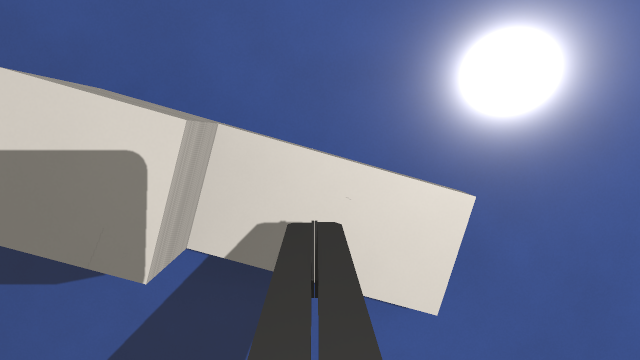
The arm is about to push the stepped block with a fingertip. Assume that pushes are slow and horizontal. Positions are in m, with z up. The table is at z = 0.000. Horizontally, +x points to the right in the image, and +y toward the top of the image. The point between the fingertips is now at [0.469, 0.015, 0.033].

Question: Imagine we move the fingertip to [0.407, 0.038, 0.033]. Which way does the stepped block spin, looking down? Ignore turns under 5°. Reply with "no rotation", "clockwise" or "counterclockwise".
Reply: no rotation

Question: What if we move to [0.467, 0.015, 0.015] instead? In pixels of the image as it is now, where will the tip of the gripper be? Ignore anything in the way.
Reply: [309, 218]

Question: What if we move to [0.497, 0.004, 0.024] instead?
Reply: [397, 255]

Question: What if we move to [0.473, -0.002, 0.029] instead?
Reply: [327, 277]

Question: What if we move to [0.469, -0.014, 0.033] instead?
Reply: [314, 318]
